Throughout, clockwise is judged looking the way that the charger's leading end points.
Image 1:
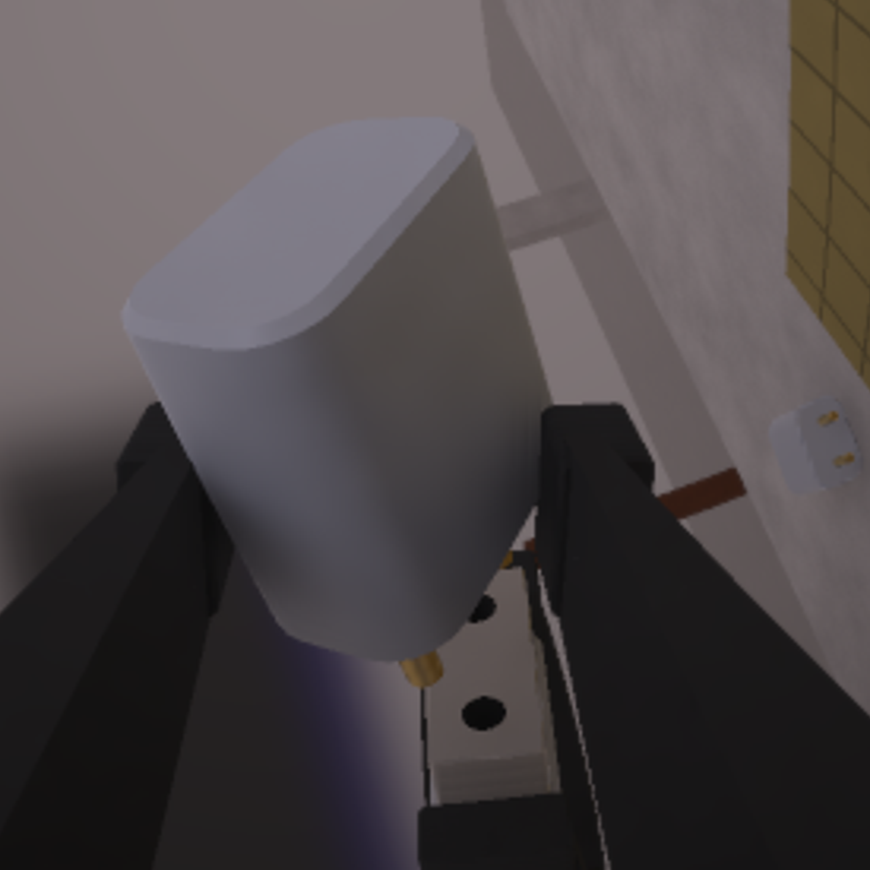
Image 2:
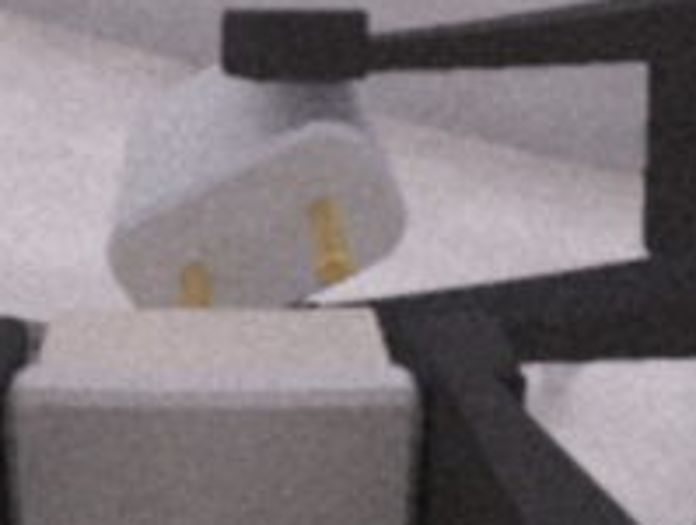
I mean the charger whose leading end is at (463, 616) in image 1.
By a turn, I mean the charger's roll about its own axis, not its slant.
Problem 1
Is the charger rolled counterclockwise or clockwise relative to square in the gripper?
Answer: Clockwise
